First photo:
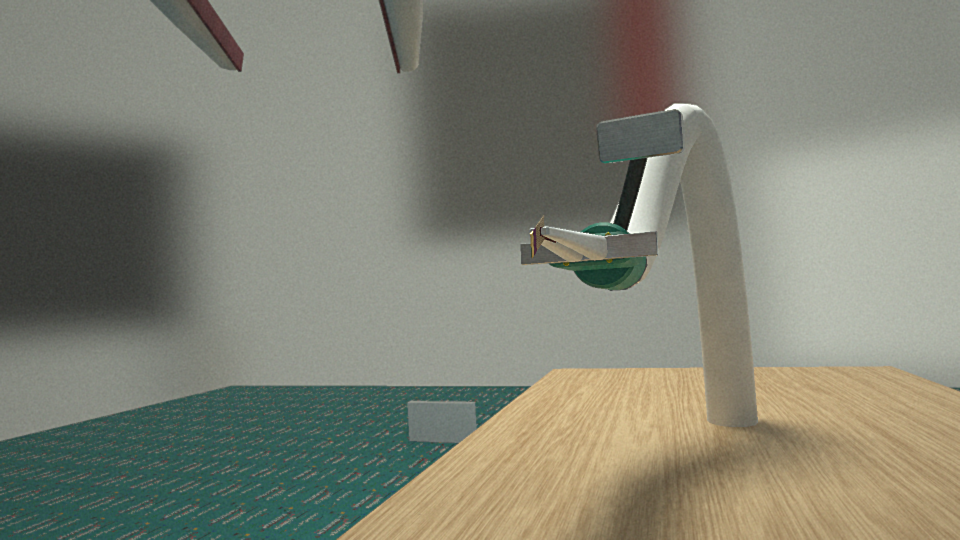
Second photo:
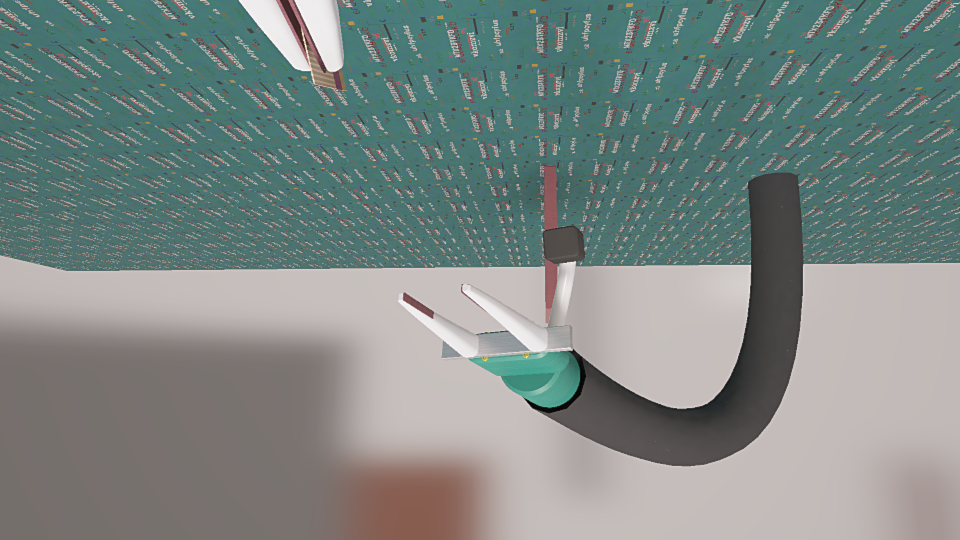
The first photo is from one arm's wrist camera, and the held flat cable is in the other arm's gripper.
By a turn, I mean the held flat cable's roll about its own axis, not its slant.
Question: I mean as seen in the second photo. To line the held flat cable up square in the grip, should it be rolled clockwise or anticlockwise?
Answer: clockwise
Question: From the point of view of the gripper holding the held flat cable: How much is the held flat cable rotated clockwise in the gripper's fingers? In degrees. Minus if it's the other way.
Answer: -10
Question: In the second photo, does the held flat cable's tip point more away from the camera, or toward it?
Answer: away
